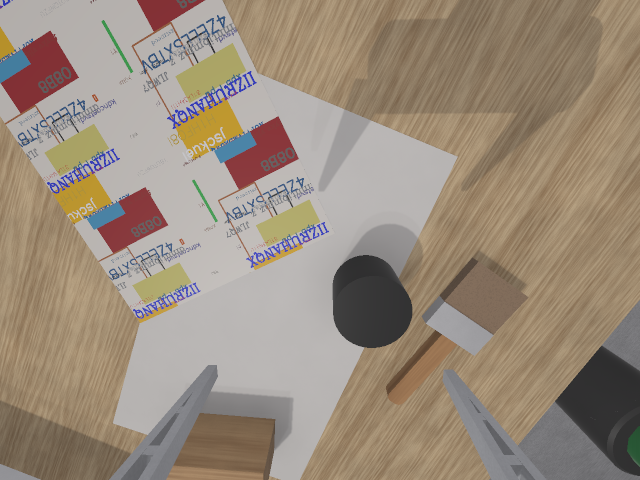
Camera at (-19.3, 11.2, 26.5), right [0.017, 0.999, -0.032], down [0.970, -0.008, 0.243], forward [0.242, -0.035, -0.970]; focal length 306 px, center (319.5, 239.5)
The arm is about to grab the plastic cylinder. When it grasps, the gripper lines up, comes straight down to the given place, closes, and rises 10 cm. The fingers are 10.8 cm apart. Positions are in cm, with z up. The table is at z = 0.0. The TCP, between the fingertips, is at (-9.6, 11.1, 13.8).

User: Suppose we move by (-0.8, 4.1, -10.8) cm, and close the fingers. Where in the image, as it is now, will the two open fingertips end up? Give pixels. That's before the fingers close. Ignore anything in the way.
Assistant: (312, 275) and (447, 276)

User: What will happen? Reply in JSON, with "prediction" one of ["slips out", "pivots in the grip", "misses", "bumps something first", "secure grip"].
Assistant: {"prediction": "slips out"}
